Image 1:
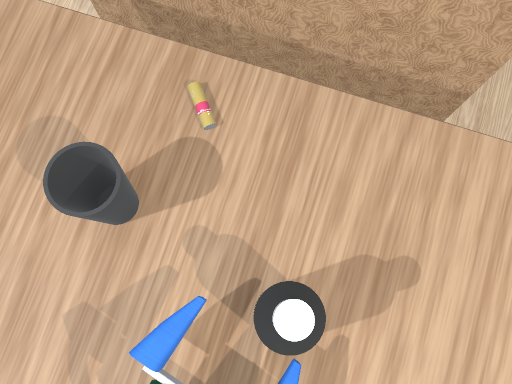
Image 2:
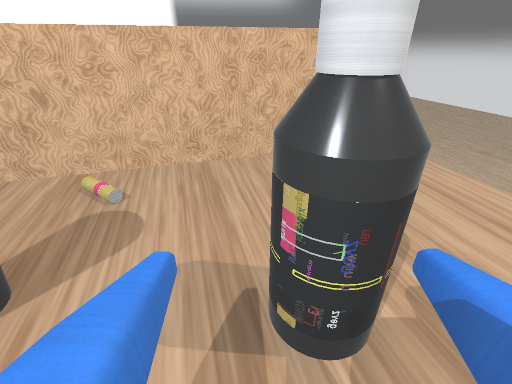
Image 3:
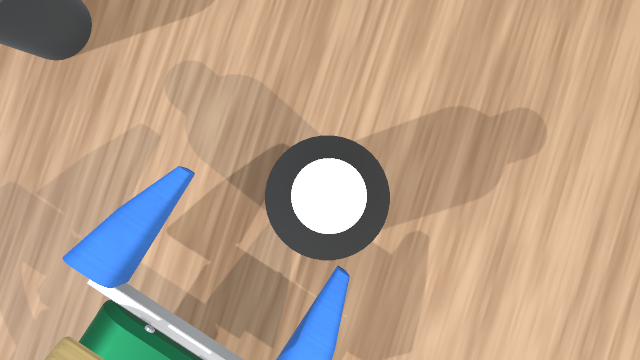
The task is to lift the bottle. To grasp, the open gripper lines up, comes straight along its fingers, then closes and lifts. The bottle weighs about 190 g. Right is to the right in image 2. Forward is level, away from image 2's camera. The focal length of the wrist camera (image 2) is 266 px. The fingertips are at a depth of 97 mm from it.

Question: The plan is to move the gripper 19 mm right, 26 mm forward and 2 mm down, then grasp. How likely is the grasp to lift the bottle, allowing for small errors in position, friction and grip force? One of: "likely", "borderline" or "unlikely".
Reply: likely

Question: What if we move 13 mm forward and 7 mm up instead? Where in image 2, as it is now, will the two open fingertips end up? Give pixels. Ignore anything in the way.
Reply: [182, 225] and [402, 223]

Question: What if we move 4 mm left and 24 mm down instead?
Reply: [175, 306] and [389, 303]
